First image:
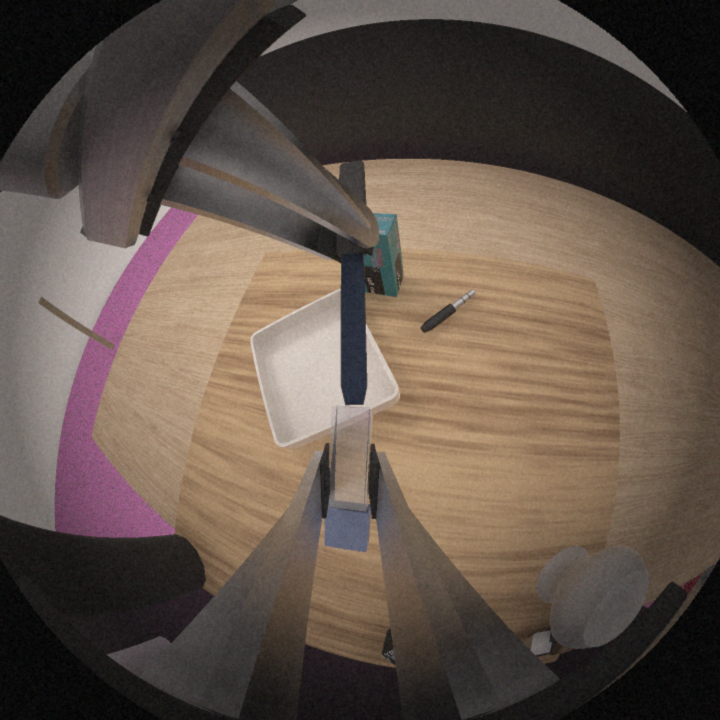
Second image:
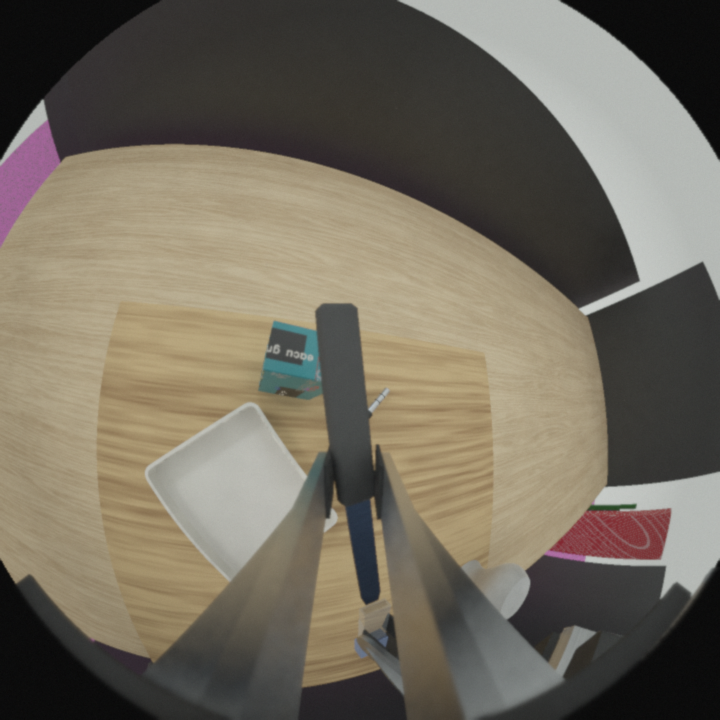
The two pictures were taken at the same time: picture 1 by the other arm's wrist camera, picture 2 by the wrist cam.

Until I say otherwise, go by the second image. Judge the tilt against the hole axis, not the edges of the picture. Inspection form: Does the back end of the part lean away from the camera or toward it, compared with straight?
The back end leans 2° away from the camera.
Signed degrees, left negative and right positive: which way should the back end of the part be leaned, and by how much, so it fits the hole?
+7°
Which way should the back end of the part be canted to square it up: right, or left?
It should be canted right.
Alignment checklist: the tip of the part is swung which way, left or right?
right
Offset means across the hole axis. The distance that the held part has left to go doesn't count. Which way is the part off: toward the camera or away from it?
Away from the camera, 2.8 mm.
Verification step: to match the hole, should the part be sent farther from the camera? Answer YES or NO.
NO
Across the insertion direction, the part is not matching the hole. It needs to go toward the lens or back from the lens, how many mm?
Toward the lens, 2.8 mm.
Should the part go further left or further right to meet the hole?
right
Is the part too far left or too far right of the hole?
left
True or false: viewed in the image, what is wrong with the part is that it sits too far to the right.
False
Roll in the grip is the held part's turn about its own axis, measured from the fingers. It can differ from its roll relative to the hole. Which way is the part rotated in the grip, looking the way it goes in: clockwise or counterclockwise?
counterclockwise
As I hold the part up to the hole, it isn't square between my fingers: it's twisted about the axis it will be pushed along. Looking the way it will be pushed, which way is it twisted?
Counterclockwise
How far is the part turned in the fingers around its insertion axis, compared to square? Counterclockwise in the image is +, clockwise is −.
26°
